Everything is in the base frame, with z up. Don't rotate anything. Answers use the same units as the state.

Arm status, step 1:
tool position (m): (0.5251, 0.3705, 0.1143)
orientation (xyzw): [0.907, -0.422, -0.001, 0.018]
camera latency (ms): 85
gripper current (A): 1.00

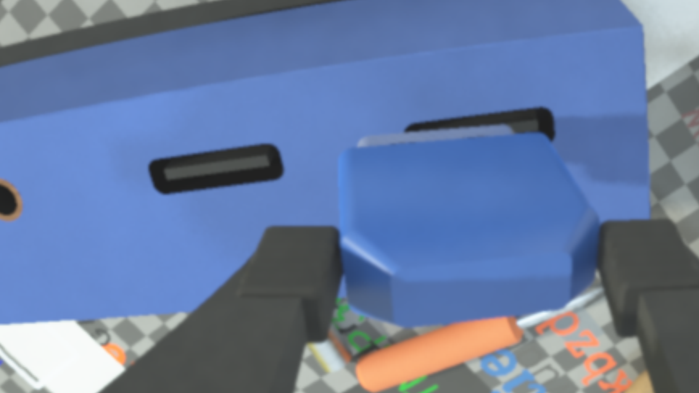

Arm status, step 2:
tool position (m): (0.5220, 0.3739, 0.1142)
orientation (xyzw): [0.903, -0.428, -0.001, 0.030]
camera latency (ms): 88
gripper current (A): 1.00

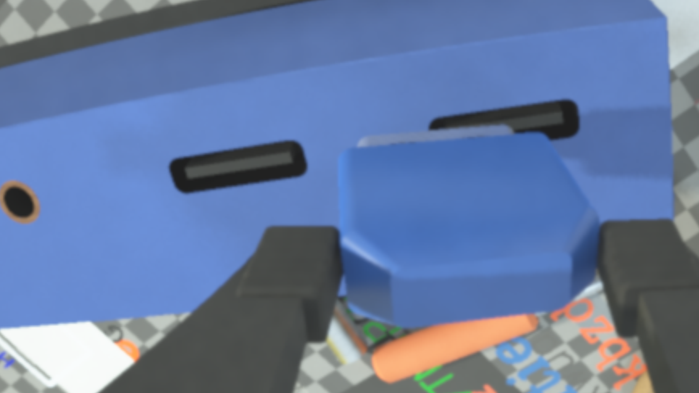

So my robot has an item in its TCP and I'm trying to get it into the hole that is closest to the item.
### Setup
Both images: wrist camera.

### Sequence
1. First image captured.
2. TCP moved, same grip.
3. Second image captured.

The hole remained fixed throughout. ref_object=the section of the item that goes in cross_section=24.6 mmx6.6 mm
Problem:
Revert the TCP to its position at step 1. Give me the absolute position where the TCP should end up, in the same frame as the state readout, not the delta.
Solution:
(0.5251, 0.3705, 0.1143)
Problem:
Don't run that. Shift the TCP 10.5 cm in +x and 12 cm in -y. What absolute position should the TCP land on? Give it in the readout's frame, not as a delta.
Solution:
(0.6270, 0.2539, 0.1142)
